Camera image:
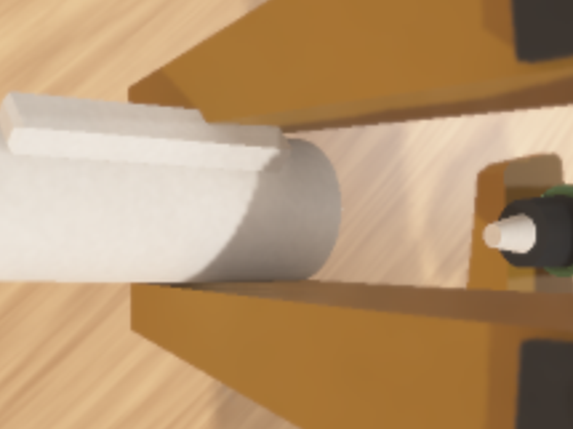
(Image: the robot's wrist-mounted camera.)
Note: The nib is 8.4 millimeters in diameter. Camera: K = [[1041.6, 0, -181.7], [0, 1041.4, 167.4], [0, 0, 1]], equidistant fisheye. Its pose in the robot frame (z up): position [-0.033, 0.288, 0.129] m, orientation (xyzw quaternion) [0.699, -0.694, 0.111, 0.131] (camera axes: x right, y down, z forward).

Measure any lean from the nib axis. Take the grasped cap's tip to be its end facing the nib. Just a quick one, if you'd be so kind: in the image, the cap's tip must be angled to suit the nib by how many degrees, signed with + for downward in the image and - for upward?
-3°

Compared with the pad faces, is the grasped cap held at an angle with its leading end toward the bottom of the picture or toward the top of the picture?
down

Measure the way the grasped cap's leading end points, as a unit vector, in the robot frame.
[-0.05, -1.00, 0.08]

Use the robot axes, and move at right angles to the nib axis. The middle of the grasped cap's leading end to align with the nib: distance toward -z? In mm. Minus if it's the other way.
0

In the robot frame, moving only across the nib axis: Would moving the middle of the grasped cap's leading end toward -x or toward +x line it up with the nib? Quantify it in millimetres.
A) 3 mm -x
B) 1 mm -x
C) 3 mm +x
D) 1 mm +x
A

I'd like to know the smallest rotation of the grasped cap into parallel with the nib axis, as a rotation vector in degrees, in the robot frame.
[0, 0, 3]
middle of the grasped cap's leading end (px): (295, 210)
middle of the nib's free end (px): (492, 235)
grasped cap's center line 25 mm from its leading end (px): (55, 199)
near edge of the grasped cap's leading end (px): (344, 207)
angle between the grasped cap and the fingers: 90 degrees
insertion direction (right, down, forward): [0.96, 0.01, 0.27]
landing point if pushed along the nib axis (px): (492, 205)
